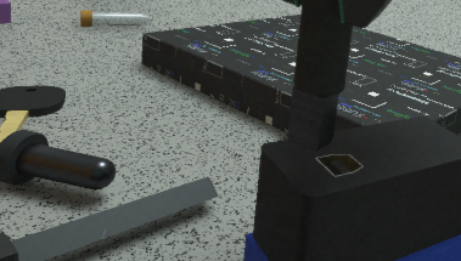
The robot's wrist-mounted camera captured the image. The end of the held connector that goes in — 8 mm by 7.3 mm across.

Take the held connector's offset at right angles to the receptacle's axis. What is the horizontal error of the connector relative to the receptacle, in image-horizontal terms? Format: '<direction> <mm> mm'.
left 7 mm

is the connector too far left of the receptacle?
yes

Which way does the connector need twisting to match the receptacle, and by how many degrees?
Clockwise, 24°

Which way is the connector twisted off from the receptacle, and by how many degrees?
Counterclockwise, 24°

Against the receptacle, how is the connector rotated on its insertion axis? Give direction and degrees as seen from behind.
Anticlockwise 24°

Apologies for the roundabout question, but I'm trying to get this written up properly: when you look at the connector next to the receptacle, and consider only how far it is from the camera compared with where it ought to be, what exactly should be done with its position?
Move it farther from the camera
